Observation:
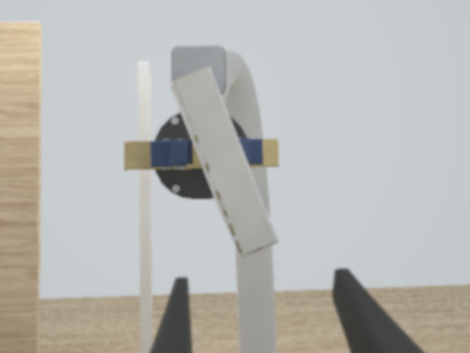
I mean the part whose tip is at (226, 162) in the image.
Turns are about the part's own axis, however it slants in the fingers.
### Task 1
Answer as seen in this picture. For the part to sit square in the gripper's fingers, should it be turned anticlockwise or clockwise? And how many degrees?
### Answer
21 degrees clockwise
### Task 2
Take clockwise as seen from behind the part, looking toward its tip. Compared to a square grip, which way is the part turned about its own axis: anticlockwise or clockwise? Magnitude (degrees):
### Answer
21 degrees clockwise
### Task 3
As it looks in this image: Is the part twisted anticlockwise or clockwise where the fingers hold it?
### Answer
Anticlockwise
